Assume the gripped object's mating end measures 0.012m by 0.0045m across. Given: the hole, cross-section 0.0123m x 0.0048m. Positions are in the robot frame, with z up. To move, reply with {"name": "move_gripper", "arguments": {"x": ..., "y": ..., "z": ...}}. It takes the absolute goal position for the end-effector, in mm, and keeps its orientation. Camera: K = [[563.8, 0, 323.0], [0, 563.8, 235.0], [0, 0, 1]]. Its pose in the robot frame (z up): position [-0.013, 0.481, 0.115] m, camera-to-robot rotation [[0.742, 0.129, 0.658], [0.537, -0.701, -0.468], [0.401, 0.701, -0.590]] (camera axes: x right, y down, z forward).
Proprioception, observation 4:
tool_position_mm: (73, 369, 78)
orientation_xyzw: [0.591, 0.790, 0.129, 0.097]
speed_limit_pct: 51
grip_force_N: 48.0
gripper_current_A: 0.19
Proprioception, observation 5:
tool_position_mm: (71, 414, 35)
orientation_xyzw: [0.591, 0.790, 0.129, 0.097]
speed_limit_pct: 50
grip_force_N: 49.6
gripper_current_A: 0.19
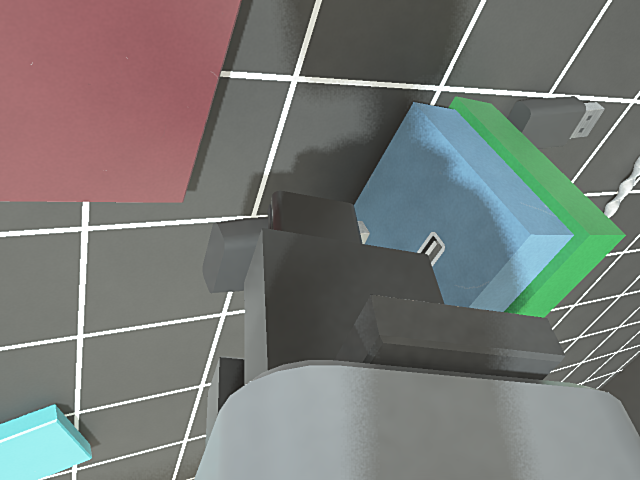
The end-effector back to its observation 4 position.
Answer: {"name": "move_gripper", "arguments": {"x": 73, "y": 369, "z": 78}}
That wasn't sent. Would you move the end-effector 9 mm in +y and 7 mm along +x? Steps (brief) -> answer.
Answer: Now at (71, 414, 35)
Move by (7, 9, 0)
x: 71 + 7 = 78
y: 414 + 9 = 423
z: 35 + 0 = 35
=> {"name": "move_gripper", "arguments": {"x": 78, "y": 423, "z": 35}}
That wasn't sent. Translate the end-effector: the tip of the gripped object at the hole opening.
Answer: {"name": "move_gripper", "arguments": {"x": 97, "y": 414, "z": 36}}
